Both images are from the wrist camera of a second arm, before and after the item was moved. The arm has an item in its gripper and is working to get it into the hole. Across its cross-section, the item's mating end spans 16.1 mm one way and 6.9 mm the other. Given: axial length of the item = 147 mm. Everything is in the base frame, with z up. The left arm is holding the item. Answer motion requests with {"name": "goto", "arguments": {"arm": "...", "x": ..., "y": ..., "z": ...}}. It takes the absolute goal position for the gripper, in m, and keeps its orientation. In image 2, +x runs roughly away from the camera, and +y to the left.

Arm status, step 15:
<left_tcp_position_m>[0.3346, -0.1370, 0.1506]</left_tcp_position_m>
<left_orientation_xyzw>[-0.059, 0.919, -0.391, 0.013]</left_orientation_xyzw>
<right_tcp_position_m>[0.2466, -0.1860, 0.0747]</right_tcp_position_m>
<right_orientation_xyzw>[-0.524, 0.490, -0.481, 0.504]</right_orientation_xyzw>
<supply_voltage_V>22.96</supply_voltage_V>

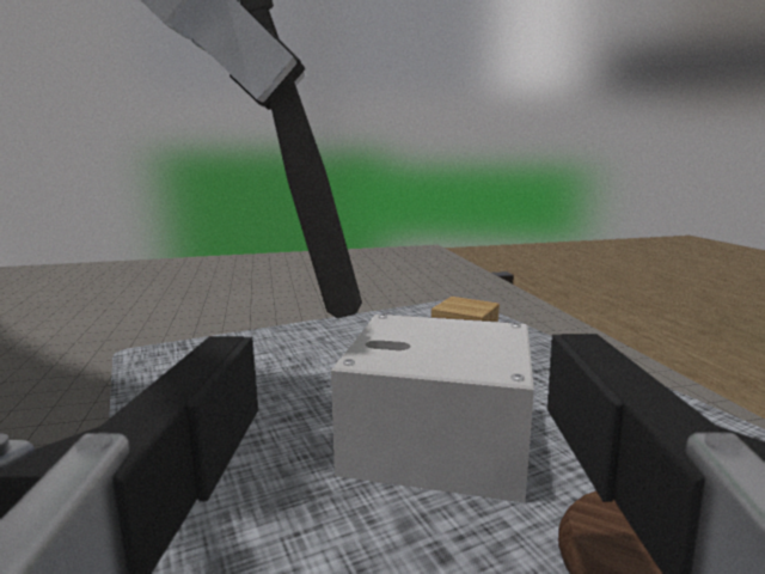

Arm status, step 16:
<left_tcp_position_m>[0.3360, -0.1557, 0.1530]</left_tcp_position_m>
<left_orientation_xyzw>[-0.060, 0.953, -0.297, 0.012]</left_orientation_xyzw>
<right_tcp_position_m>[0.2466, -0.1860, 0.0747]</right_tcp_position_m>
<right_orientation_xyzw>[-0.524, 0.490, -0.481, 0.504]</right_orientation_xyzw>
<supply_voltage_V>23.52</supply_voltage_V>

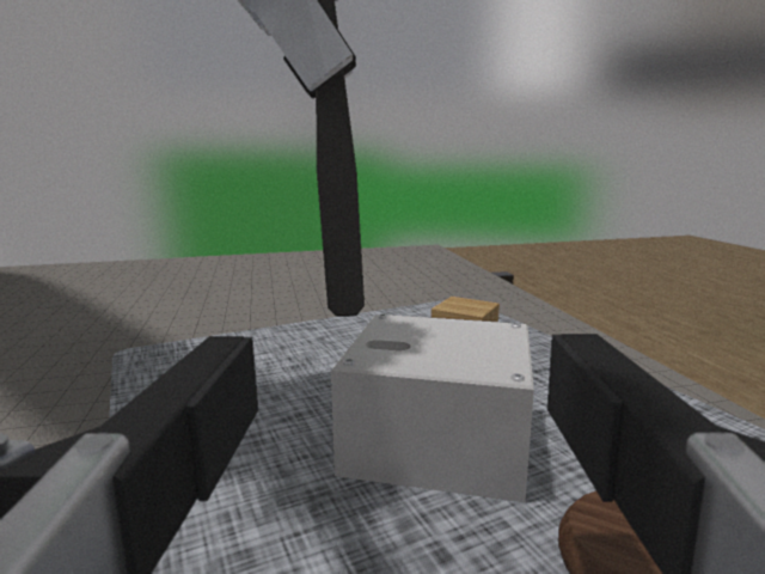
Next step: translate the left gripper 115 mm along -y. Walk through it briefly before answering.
Now at [0.3360, -0.1557, 0.1530]
Move by [0.0000, -0.1150, 0.0000]
x: 0.3360 + 0.0000 = 0.3360
y: -0.1557 - 0.1150 = -0.2707
z: 0.1530 + 0.0000 = 0.1530
Answer: {"name": "goto", "arguments": {"arm": "left", "x": 0.3360, "y": -0.2707, "z": 0.1530}}
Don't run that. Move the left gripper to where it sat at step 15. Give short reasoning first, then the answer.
Now at [0.3360, -0.1557, 0.1530]
Move by [-0.0014, 0.0187, -0.0024]
x: 0.3360 - 0.0014 = 0.3346
y: -0.1557 + 0.0187 = -0.1370
z: 0.1530 - 0.0024 = 0.1506
Answer: {"name": "goto", "arguments": {"arm": "left", "x": 0.3346, "y": -0.1370, "z": 0.1506}}
